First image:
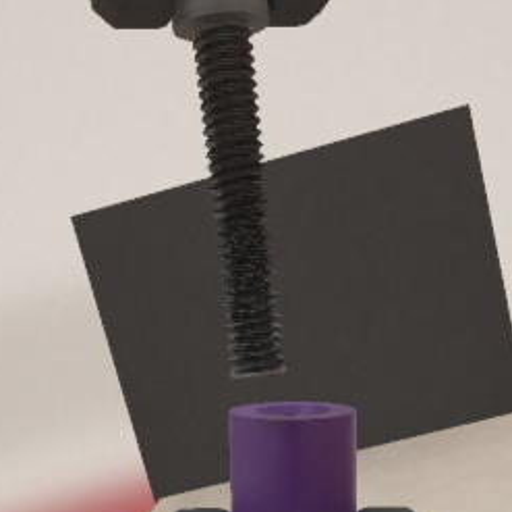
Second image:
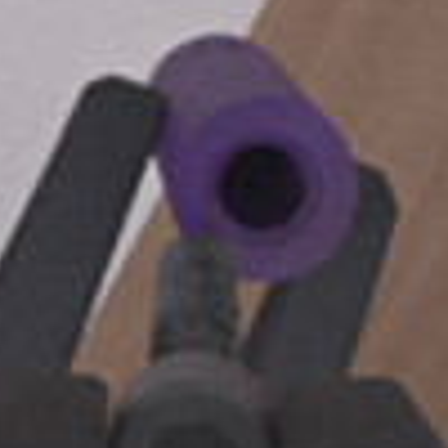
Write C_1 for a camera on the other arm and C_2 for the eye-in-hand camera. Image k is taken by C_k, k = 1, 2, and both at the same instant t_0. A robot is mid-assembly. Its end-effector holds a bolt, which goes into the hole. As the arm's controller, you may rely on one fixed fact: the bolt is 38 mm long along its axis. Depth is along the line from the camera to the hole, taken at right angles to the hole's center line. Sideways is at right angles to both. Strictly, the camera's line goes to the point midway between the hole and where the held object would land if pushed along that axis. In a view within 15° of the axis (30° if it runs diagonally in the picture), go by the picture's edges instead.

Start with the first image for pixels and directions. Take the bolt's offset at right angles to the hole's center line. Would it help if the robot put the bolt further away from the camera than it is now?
Yes
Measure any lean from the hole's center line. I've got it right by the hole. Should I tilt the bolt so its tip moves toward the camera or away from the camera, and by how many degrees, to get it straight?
Tip toward the camera, 2°
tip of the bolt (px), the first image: (258, 374)
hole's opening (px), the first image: (292, 410)
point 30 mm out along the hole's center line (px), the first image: (290, 129)
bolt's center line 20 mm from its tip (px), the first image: (236, 174)
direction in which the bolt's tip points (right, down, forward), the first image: [0.10, 0.97, 0.22]
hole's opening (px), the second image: (264, 190)
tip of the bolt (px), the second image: (196, 269)
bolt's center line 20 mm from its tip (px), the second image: (195, 355)
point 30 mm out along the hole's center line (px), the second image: (328, 304)
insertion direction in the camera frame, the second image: [-0.08, -0.24, 0.97]
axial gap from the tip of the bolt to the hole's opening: 4.6 mm
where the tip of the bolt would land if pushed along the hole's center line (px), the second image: (190, 253)
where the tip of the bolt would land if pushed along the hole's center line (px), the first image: (259, 418)
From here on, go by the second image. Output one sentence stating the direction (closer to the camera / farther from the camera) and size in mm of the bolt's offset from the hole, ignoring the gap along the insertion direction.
The bolt is 2.2 mm farther from the camera.
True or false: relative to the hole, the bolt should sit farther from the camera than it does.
False
